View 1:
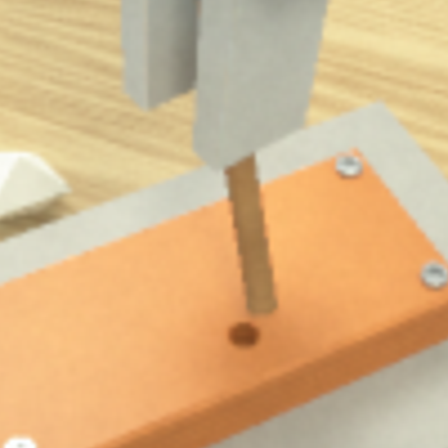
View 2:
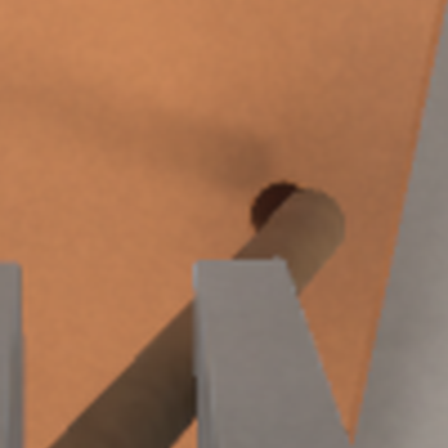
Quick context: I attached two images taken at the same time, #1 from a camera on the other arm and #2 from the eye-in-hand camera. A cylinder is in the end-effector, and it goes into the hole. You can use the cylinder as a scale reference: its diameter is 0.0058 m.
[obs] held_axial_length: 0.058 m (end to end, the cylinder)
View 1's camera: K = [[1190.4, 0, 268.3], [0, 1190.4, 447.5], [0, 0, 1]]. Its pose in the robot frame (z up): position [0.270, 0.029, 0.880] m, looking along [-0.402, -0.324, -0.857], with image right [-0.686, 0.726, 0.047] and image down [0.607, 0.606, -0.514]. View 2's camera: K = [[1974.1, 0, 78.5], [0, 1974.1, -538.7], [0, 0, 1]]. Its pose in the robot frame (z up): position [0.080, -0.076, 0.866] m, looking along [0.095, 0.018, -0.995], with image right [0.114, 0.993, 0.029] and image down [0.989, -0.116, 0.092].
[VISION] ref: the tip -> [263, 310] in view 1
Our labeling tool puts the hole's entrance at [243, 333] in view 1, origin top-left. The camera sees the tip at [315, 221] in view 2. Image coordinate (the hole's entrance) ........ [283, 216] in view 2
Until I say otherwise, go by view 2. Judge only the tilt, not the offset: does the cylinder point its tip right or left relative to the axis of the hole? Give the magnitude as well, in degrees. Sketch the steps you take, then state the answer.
Tip at [315, 221]
30 mm back along its center line: [199, 350]
If it were straight, that would be at [376, 418]
The difference has a component of 152.0 px left
At about 13.7 px/mm, that's 152.0 / 13.7 = 11.1 mm
Its rear end leans asin(11.1 / 30) = 22° that way, so its tip points right
Final answer: 22° right
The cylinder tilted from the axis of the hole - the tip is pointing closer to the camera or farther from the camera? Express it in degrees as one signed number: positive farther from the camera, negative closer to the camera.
15
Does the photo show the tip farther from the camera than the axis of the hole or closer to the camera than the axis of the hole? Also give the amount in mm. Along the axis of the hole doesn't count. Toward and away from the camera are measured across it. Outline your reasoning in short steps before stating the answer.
View 2: tip at [315, 221], hole at [283, 216]
View 1: tip at [263, 310], hole at [243, 333]
Let g be the gap along the axis, d the offset away from view 2's camera, and s the offset to the right in view 2
s ≈ 2.5 mm
In view 2 it looks 1.1 mm out along the axis: 0.46 g + 0.89 d - 0.01 s = 1.1
In view 1 it looks 4.6 mm out along the axis: 0.59 g - 0.68 d - 0.43 s = 4.6
Solving: g = 6.9 mm, d = -2.3 mm
Final answer: 2.3 mm closer
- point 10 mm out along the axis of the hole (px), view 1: [245, 301]
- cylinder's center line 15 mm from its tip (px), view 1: [251, 237]
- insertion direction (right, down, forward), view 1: [-0.05, 0.51, 0.86]
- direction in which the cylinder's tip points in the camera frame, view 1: [0.14, 0.81, 0.57]
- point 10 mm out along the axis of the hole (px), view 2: [299, 271]
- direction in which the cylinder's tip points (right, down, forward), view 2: [0.39, 0.04, 0.92]
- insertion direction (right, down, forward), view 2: [-0.03, -0.09, 1.00]
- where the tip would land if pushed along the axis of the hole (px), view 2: [303, 185]
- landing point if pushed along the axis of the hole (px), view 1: [261, 332]
